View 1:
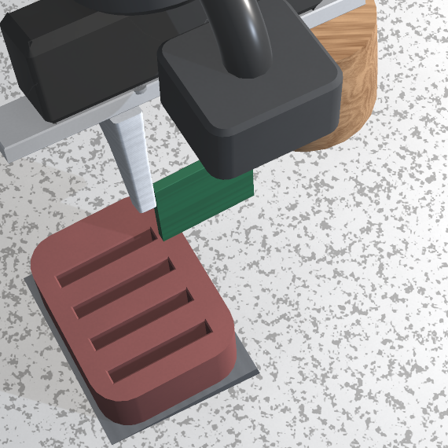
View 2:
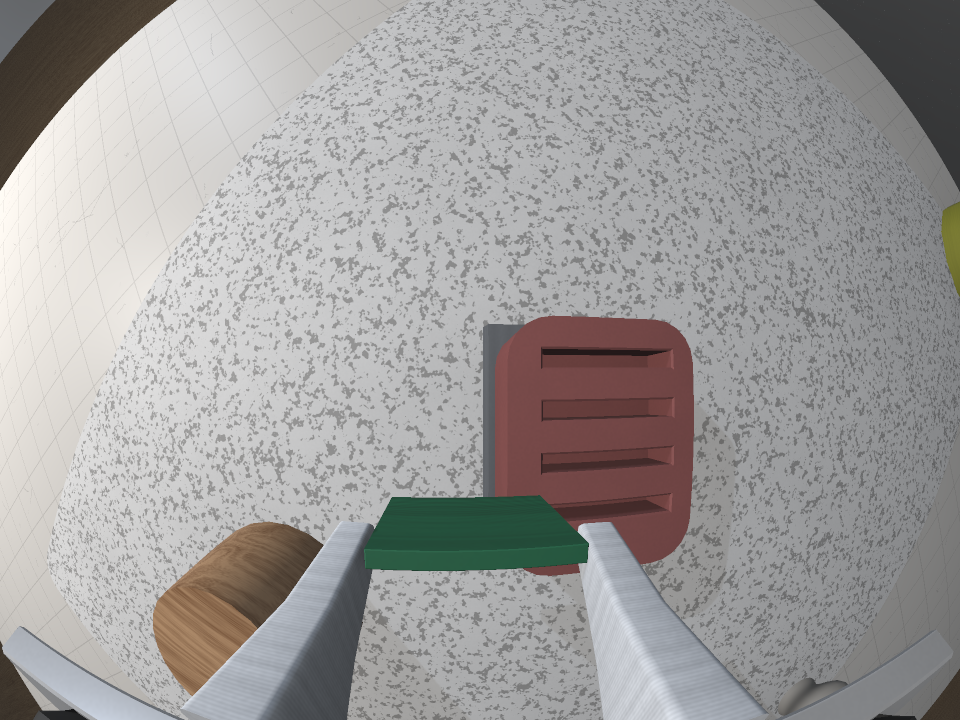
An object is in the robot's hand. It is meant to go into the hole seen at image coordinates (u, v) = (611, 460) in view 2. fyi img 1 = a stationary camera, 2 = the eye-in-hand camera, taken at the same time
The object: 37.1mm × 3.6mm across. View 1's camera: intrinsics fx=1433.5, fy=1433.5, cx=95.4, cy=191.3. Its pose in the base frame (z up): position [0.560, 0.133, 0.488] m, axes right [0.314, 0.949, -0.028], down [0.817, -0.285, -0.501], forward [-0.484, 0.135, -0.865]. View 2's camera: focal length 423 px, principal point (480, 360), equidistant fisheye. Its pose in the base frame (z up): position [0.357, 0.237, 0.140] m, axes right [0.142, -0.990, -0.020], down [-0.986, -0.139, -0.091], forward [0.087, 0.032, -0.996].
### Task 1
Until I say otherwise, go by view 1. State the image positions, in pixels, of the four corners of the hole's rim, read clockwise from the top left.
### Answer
(72, 306), (167, 258), (173, 268), (78, 317)
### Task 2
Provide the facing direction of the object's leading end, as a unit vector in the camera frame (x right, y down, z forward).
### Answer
[0.12, 0.46, 0.88]
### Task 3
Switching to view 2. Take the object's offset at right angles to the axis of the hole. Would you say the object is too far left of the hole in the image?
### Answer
Yes
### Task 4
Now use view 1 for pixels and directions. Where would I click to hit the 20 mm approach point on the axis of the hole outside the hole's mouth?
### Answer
(117, 264)
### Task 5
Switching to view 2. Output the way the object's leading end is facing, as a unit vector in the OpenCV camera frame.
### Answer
[-0.08, 0.09, 0.99]
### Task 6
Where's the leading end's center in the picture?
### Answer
(466, 504)
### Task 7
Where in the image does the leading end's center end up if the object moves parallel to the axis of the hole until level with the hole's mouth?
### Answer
(466, 501)
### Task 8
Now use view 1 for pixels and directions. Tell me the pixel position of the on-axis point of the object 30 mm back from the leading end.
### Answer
(202, 175)
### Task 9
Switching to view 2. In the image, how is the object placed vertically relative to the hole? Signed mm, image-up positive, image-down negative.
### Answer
-9 mm
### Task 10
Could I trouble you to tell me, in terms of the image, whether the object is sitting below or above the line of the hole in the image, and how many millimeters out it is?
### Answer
Below, 9 mm
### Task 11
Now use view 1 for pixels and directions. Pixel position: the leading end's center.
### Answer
(206, 214)
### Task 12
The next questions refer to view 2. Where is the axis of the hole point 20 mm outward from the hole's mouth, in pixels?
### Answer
(645, 472)
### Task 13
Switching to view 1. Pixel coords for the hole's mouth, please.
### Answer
(123, 287)
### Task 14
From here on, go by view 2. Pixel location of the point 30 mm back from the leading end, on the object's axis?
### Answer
(475, 543)
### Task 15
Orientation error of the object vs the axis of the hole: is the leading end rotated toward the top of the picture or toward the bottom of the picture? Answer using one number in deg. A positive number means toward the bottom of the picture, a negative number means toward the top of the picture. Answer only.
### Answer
0.0
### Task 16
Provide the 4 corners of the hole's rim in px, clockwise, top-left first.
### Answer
(543, 454), (672, 447), (672, 464), (543, 473)
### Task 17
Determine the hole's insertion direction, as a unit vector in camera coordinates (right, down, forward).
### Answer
[-0.08, 0.09, 0.99]
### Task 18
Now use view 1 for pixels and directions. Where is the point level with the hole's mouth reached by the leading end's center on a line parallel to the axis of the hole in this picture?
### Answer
(206, 217)
